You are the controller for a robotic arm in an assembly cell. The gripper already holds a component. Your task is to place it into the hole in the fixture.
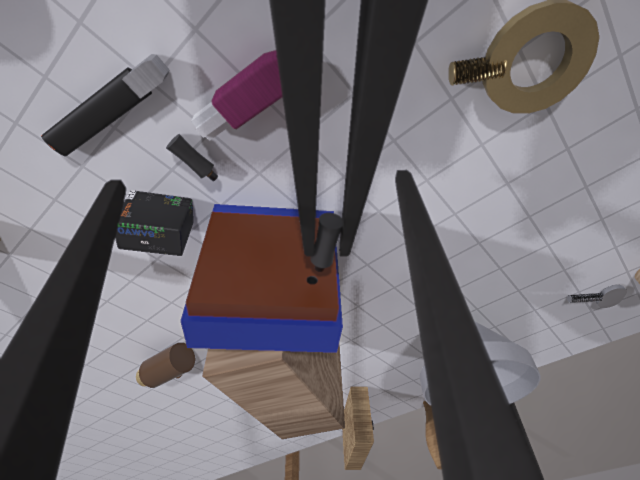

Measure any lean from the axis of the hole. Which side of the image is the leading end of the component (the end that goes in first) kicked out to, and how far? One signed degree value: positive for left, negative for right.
4°
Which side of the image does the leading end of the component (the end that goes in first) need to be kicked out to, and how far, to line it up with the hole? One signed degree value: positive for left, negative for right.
-4°
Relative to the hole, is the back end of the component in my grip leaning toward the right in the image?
Yes
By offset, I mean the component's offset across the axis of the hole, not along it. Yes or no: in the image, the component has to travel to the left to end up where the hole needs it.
Yes
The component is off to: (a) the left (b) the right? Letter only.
b
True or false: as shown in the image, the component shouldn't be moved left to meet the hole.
False
